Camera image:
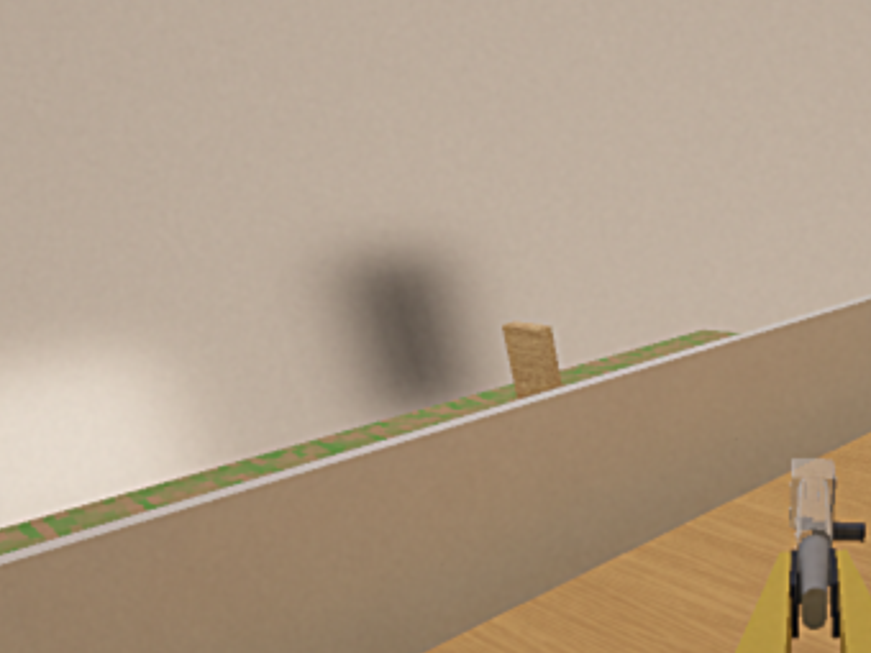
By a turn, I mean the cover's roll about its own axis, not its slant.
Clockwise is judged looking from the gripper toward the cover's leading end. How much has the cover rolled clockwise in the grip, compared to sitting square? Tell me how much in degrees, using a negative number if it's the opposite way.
+4.9
